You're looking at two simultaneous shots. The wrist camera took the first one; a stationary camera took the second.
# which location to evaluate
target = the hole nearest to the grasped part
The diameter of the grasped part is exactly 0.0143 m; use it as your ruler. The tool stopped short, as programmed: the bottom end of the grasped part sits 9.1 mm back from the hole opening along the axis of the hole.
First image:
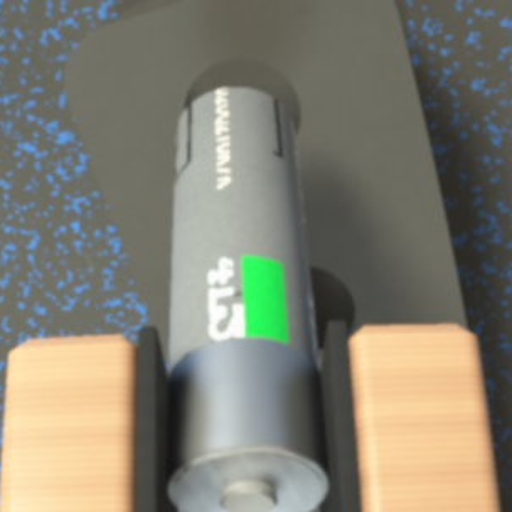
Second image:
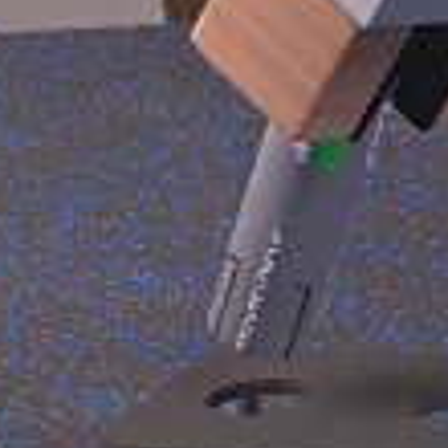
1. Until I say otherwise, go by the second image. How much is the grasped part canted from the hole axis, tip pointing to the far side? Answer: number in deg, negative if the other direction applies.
10

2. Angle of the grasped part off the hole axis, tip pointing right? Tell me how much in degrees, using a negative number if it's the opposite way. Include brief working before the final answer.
Tip at (256, 334)
20 mm back along its center line: (298, 206)
If it were straight, that would be at (243, 193)
The difference has a component of 53.5 px right
At about 7.49 px/mm, that's 53.5 / 7.49 = 7.1 mm
Its rear end leans asin(7.1 / 20) = 21° that way, so its tip points left
Answer: -21
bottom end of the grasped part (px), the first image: (235, 132)
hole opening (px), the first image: (242, 114)
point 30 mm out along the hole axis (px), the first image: (214, 187)
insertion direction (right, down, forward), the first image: [0.10, -0.59, 0.80]
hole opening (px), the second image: (261, 396)
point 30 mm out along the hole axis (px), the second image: (243, 186)
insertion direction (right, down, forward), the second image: [0.04, 0.94, 0.33]
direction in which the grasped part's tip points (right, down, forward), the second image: [-0.34, 0.85, 0.41]
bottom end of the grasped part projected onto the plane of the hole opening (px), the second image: (261, 396)
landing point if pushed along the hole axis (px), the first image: (242, 114)
